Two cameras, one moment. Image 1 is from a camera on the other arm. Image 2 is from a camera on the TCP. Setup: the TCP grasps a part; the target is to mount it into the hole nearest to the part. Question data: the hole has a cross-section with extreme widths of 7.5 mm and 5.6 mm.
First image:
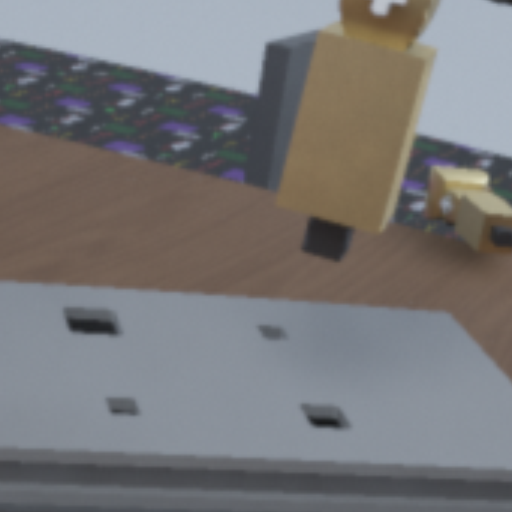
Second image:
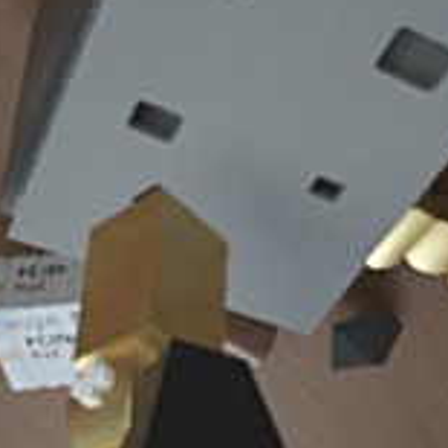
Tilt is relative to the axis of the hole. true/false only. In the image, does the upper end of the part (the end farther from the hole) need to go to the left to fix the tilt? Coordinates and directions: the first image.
true
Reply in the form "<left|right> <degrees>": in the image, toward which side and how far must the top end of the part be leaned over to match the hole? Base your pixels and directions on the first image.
left 4
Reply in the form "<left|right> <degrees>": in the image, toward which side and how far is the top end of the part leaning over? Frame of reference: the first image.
right 4
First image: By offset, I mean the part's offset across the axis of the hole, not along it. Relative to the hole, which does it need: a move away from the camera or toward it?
away
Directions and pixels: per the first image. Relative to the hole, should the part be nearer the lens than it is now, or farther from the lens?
Farther
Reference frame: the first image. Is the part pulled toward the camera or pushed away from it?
pulled
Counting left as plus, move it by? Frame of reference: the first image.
-3.8 mm
